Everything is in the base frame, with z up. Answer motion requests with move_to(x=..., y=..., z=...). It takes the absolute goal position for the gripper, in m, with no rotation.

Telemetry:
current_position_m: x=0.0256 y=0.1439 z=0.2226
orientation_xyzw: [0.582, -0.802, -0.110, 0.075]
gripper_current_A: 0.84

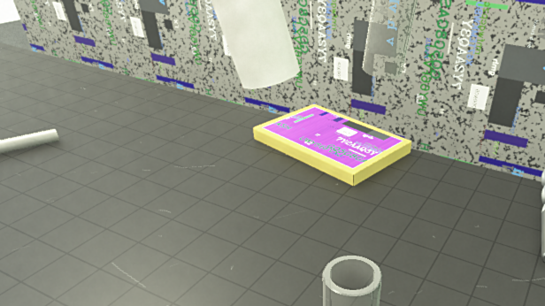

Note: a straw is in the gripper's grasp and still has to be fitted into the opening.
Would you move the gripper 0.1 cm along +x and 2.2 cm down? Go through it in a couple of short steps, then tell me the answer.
Now at x=0.0256 y=0.1439 z=0.2226
Move by x=0.0010 y=0.0000 z=-0.0220
x: 0.0256 + 0.0010 = 0.0266
y: 0.1439 + 0.0000 = 0.1439
z: 0.2226 - 0.0220 = 0.2006
So: move_to(x=0.0266, y=0.1439, z=0.2006)
